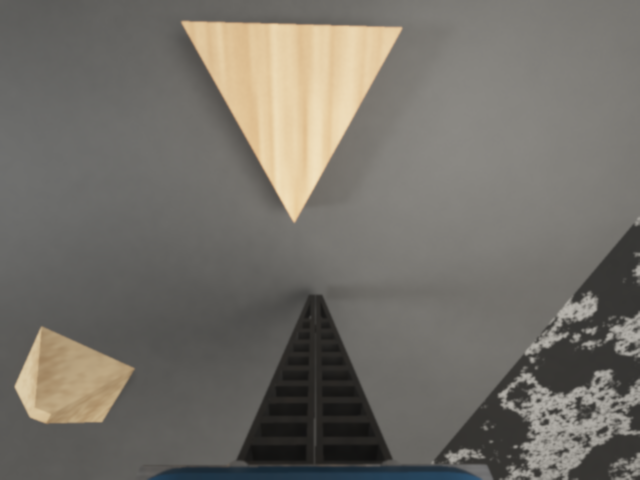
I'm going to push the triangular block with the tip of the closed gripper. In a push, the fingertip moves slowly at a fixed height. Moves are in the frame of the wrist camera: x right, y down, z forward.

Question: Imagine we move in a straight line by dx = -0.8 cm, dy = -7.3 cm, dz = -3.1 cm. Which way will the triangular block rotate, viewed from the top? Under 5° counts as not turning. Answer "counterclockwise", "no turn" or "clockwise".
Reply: clockwise
